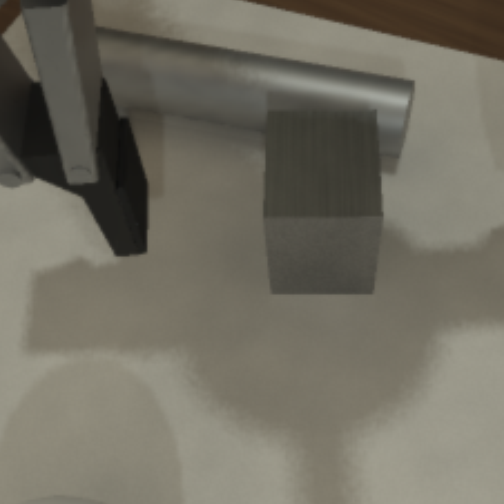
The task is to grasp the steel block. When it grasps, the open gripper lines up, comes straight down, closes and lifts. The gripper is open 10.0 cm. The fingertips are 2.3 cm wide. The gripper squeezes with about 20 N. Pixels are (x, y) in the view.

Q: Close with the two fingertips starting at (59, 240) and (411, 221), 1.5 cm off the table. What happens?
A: It's held firmly, and lifts cleanly.
